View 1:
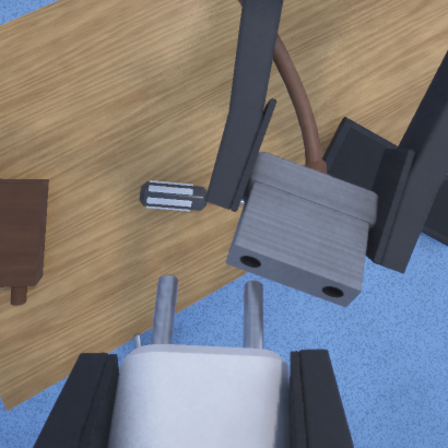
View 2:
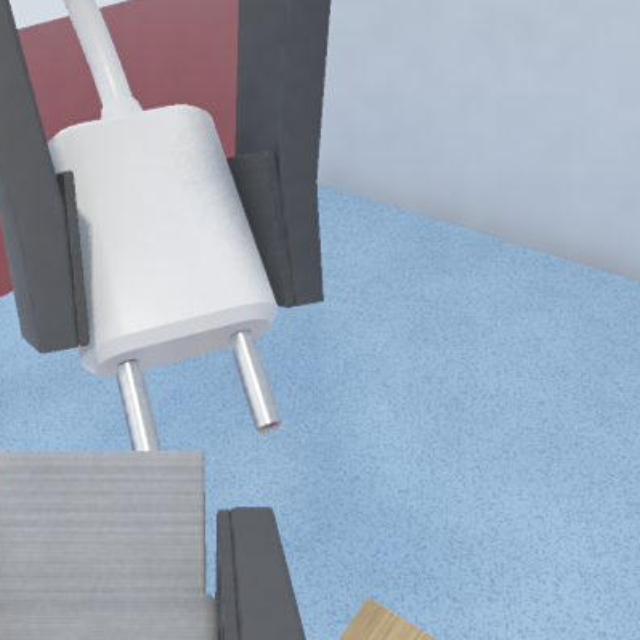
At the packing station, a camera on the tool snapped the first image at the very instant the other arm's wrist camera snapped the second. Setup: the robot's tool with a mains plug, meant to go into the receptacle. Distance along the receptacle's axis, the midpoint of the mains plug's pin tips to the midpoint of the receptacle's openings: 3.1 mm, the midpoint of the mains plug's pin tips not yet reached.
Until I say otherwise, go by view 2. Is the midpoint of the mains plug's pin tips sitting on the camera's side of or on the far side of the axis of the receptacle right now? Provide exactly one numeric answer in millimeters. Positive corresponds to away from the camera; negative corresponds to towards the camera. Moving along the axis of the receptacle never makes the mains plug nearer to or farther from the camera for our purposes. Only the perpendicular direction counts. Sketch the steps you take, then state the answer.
View 2: leading end at (210,446), receptacle at (101,458)
View 1: leading end at (211,280), receptacle at (291,276)
Let g be the gap along the axis, d the offset away from view 2's camera, and s the offset to the right in view 2
s ≈ 16.0 mm
In view 2 it looks 1.8 mm out along the axis: 0.98 g - 0.17 d + 0.01 s = 1.8
In view 1 it looks 5.0 mm out along the axis: 0.9 g + 0.43 d - 0.07 s = 5.0
Solving: g = 3.0 mm, d = 7.9 mm
So: 7.9

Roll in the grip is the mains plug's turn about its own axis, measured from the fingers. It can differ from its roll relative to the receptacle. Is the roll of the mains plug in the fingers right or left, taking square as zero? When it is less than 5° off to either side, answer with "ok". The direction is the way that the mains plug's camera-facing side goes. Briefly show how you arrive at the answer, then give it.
Across its leading end, its midline runs from (136,468) to (282,425)
Square in the fingers, that would run from (138,464) to (278,429)
So it's rolled about 12° left
So: Left

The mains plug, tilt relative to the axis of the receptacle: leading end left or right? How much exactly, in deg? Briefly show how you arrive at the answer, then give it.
Leading end at (210,446)
50 mm back along its center line: (136,167)
If it were straight, that would be at (205,160)
The difference has a component of 69.1 px left
At about 5.29 px/mm, that's 69.1 / 5.29 = 13.1 mm
Its back end leans asin(13.1 / 50) = 15° that way, so its leading end points right
So: 15° right

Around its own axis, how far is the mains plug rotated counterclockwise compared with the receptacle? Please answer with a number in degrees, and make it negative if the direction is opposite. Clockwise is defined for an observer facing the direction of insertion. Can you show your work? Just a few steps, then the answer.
Across its leading end, its midline runs from (136,468) to (282,425)
Matched to the receptacle, that would run from (136,468) to (282,424)
So it's rolled about 2° counterclockwise
So: 2

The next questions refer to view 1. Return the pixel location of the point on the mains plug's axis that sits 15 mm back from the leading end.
(207,354)

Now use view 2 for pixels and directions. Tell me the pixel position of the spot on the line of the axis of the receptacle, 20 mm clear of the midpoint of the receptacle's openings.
(109,317)

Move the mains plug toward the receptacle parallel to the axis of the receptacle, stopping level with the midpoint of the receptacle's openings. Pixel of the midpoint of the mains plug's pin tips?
(211,468)

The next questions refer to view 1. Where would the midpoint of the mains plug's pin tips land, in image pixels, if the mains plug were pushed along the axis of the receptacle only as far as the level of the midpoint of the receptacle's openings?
(216,267)
